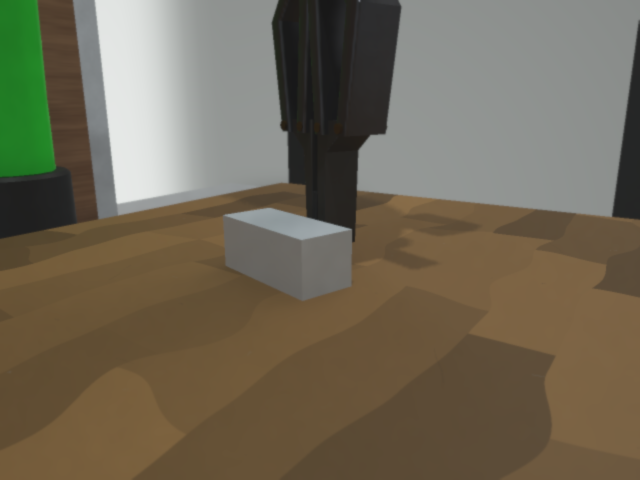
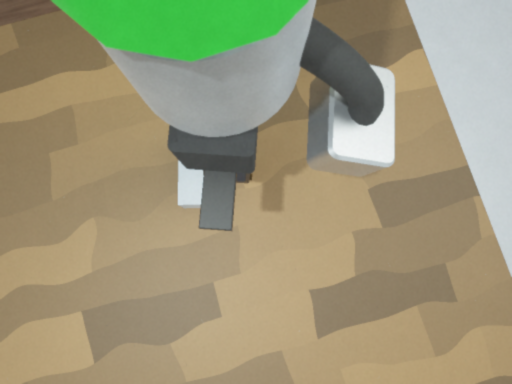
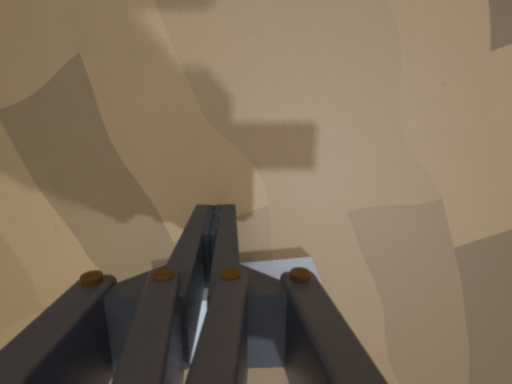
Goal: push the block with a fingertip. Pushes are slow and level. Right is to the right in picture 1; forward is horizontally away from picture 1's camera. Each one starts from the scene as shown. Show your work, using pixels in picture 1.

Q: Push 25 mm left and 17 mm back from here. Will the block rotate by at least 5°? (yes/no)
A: Center of mass: (284, 248)
Path: (331, 241) to (277, 251)
Looking along the push, its line passes 9 mm right of the center of mass.
Pushing on the right turns it counterclockwise.
Answer: yes

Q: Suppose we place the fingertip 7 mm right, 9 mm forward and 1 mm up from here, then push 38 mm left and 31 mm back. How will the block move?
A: Center of mass: (284, 248)
Path: (345, 235) to (263, 253)
Looking along the push, its line passes 9 mm right of the center of mass.
Pushing on the right turns it counterclockwise.
Answer: It slides, and turns counterclockwise by about 30° (seen from above).

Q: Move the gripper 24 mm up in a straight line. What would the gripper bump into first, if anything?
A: Path of the gripper's tip: (331, 241) to (331, 193)
Height above the table: 9 mm to 33 mm
Nothing is in the way.
Answer: Nothing

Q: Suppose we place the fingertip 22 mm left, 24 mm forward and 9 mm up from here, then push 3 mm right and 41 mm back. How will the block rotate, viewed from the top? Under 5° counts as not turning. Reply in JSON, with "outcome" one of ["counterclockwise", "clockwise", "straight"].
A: Center of mass: (284, 248)
Path: (287, 213) to (290, 232)
Looking along the push, its line passes 3 mm left of the center of mass.
The fingertip meets that side 55° from head-on, so it slides along it, and the force ends up right of the center of mass.
That turns it counterclockwise.
Answer: {"outcome": "counterclockwise"}

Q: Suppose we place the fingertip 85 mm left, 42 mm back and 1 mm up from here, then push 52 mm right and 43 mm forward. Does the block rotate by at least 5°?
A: Center of mass: (284, 248)
Path: (126, 267) to (263, 239)
Looking along the push, its line passes 28 mm left of the center of mass.
Pushing on the left turns it clockwise.
Answer: Yes

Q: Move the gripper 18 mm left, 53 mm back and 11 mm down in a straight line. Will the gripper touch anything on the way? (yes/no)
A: Path of the gripper's tip: (331, 241) to (287, 302)
Height above the table: 9 mm to -2 mm
After 12 mm, a finger hits the block at (315, 220).
Answer: yes

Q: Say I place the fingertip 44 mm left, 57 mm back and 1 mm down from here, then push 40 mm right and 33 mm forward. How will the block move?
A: Center of mass: (284, 248)
Path: (219, 283) to (322, 258)
Looking along the push, its line passes 10 mm right of the center of mass.
Pushing on the right turns it counterclockwise.
Answer: It slides, and turns counterclockwise by about 50° (seen from above).

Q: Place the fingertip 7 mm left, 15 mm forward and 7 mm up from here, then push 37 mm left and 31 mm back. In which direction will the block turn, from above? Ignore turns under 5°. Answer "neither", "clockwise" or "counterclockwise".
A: Center of mass: (284, 248)
Path: (316, 222) to (235, 237)
Looking along the push, its line passes 22 mm right of the center of mass.
Pushing on the right turns it counterclockwise.
Answer: counterclockwise
